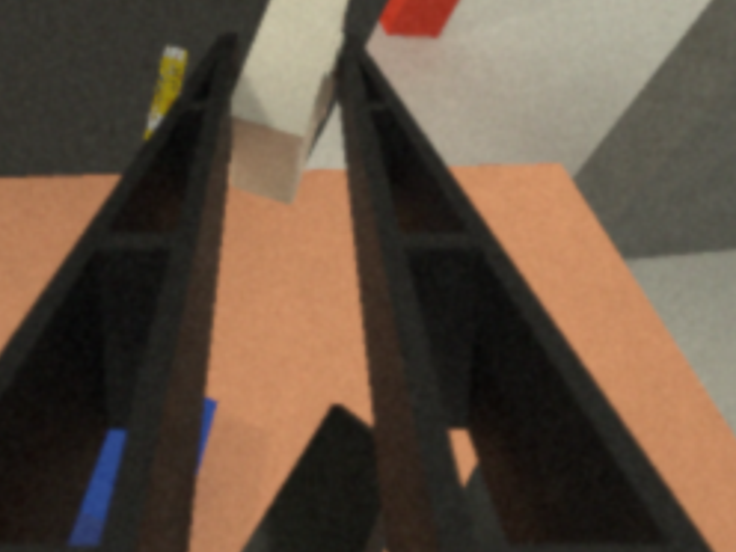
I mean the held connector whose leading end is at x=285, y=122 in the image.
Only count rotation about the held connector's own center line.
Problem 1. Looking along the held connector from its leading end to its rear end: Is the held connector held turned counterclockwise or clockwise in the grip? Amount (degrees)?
counterclockwise, 17 deg

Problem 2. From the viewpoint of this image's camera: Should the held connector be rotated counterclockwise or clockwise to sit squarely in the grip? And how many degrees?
counterclockwise, 17 deg

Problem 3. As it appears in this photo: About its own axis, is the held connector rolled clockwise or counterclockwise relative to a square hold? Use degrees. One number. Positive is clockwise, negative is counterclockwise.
17
